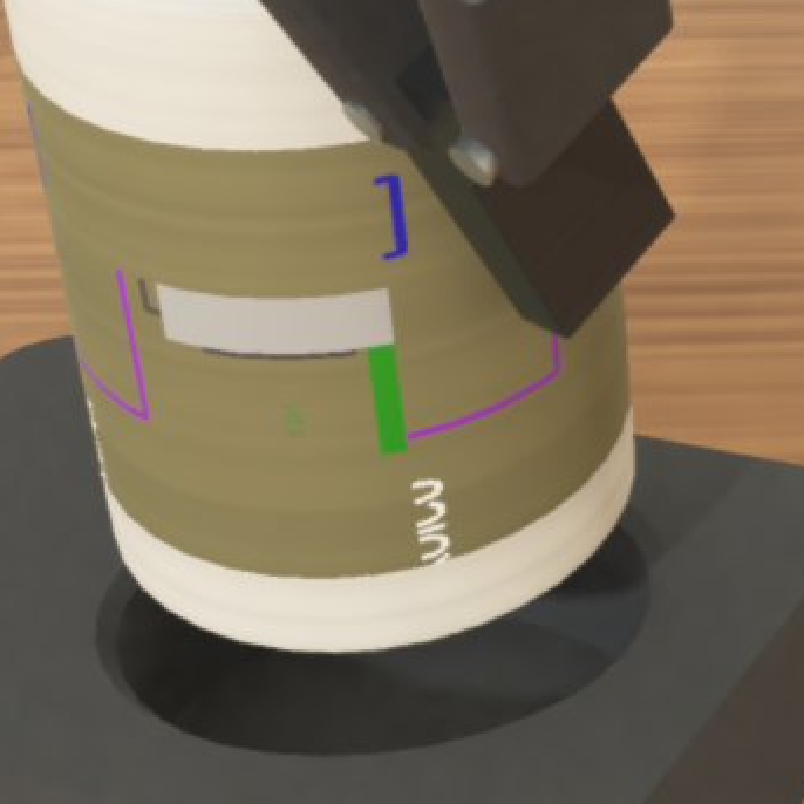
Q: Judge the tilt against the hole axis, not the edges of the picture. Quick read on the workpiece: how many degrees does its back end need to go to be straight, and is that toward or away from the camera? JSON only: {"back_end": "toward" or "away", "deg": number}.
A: {"back_end": "away", "deg": 9.0}

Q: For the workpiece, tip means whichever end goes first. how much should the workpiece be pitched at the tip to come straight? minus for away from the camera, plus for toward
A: +9.0°
